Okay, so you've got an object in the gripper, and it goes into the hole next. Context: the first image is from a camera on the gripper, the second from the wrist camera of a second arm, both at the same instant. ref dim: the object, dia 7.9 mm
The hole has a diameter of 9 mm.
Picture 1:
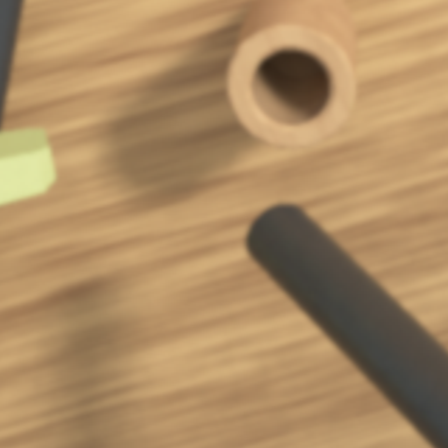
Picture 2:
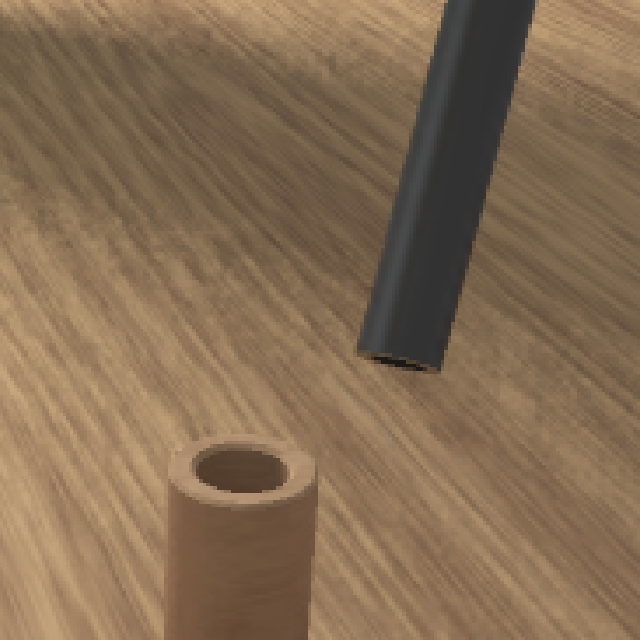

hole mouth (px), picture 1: (290,88)
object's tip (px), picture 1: (277,233)
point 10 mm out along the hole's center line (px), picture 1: (287,111)
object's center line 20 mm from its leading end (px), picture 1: (373,330)
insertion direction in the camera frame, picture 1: [-0.13, -0.35, 0.93]
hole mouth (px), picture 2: (243,467)
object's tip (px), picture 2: (397,362)
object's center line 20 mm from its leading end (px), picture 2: (452,150)
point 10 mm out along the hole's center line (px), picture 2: (247,373)
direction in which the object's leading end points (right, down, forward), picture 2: [-0.25, 0.97, 0.01]
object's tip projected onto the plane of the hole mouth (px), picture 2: (386,475)
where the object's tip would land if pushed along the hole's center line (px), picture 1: (282,200)

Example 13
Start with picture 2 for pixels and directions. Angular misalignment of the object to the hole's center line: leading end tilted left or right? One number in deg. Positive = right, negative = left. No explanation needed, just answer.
-10.2

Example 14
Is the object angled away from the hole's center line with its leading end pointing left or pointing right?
left

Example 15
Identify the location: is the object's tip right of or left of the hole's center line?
right

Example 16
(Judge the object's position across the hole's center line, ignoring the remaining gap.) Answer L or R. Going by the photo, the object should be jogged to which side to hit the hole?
L

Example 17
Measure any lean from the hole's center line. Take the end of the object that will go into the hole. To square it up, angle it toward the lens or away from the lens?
Away from the lens

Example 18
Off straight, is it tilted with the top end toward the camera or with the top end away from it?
Top away

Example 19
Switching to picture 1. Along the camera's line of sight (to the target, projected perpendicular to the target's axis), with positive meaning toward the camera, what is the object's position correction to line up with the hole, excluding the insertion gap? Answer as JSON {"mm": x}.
{"mm": 13}
